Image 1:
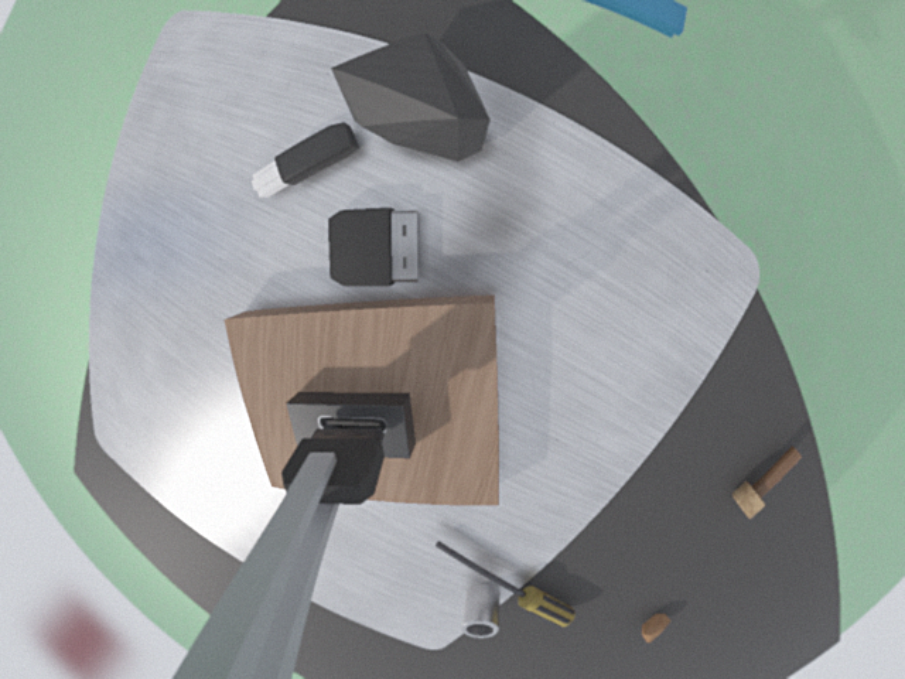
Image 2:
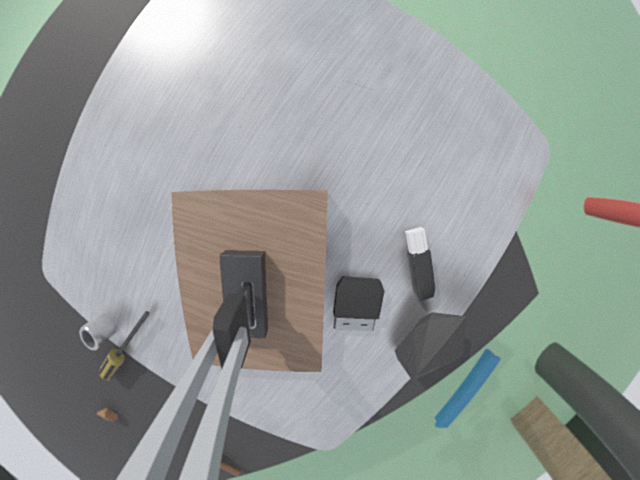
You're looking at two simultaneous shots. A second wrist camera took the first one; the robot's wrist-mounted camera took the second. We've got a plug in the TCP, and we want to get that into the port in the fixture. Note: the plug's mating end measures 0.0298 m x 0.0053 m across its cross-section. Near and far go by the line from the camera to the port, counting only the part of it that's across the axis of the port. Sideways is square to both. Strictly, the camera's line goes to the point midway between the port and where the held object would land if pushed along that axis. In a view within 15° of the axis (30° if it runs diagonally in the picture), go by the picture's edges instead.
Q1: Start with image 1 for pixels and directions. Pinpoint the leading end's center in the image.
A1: [348, 433]

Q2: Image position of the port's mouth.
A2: [351, 424]

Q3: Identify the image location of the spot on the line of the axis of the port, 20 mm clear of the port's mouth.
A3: [333, 450]

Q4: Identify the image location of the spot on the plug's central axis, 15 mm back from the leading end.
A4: [339, 454]

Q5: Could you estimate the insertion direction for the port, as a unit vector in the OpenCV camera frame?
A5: [0.13, -0.29, 0.95]

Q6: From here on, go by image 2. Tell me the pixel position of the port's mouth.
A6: [248, 305]

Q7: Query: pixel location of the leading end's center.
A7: [244, 308]

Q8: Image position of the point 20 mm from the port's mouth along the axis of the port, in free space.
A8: [241, 321]

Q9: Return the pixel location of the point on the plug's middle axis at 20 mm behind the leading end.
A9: [235, 329]

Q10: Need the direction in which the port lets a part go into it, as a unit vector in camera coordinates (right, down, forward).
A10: [-0.02, -0.20, 0.98]

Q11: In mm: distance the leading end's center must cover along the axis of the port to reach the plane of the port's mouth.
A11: 4.6 mm

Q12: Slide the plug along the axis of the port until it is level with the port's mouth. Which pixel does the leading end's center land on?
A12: [246, 305]

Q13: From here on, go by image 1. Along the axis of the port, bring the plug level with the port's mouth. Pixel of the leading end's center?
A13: [352, 428]

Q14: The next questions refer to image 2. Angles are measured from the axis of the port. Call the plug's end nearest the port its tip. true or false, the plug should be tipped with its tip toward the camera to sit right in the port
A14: false

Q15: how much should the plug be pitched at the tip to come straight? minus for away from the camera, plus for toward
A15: -7°

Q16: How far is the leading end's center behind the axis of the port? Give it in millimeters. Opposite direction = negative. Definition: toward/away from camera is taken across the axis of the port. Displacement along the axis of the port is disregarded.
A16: +0.9

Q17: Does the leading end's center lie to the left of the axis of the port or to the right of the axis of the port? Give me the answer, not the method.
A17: Left

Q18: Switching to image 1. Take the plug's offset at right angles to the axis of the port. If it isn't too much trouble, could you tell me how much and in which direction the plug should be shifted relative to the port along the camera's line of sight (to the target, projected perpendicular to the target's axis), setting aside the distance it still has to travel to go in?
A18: 1.3 mm toward the camera
